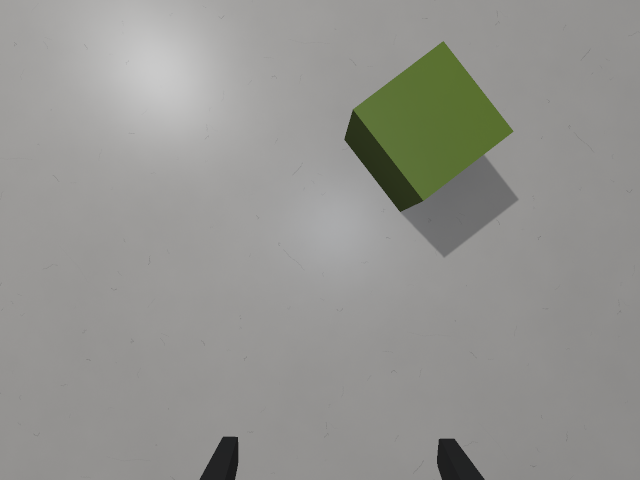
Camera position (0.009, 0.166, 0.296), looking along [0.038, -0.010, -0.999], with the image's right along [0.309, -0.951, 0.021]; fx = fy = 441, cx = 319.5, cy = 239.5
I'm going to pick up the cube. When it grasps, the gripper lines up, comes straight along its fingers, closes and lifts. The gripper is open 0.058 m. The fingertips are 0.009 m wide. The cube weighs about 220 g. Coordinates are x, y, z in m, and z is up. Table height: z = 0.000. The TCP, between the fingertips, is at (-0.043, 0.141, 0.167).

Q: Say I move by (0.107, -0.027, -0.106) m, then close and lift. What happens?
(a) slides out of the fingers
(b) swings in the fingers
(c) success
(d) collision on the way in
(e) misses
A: a

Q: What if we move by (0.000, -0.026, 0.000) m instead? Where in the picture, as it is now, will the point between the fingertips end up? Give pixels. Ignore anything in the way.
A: (423, 476)

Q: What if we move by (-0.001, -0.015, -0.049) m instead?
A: (365, 409)

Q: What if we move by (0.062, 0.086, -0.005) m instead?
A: (132, 160)

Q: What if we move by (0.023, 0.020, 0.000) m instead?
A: (298, 353)

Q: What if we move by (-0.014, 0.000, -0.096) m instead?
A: (318, 391)
